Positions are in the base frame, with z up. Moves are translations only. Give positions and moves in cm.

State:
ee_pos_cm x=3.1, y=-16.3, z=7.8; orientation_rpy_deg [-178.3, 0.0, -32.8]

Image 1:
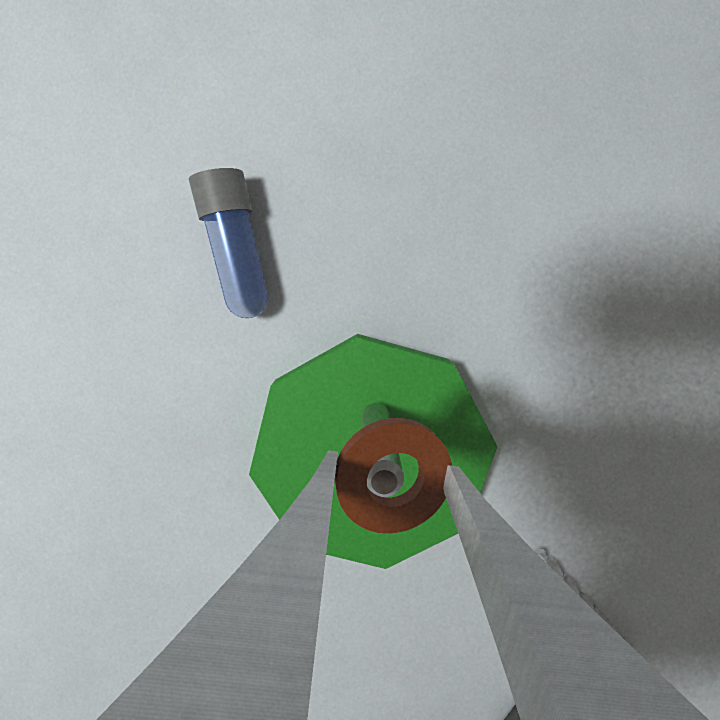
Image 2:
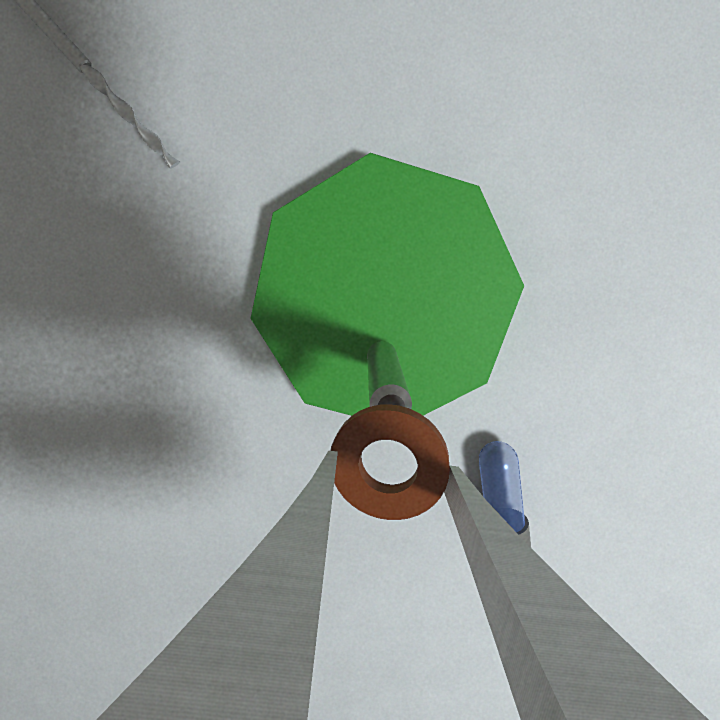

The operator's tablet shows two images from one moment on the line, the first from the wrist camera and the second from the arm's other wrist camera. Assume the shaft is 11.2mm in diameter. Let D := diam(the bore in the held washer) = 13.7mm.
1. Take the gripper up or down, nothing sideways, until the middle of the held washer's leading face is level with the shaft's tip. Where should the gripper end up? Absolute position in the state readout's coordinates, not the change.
x=3.1, y=-16.3, z=6.7
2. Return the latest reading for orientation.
[-178.3, 0.0, -32.8]
